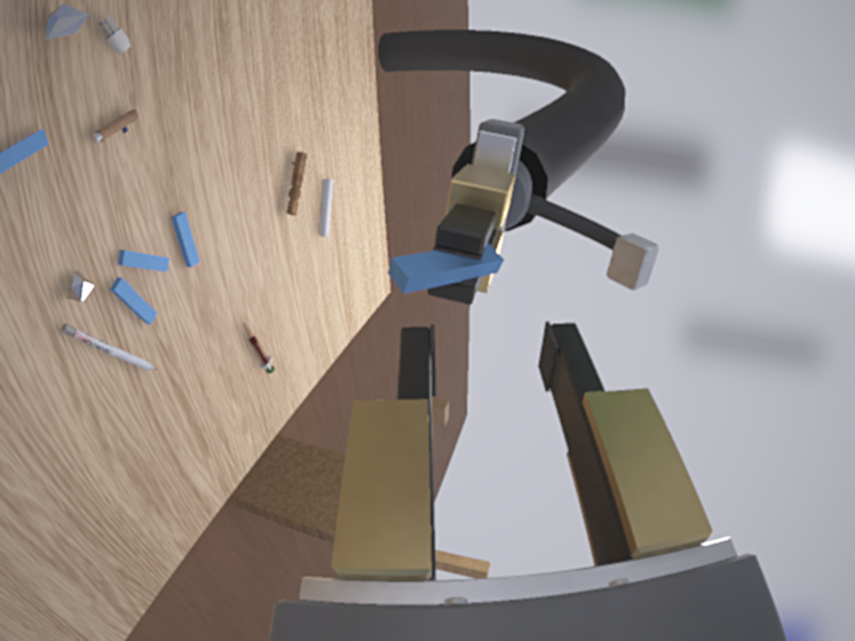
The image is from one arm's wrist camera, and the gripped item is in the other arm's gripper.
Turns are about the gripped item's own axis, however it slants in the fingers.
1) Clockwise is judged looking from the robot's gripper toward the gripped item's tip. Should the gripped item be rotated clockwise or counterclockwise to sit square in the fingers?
clockwise
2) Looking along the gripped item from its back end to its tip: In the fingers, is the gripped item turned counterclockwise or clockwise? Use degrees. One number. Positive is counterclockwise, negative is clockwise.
15.5
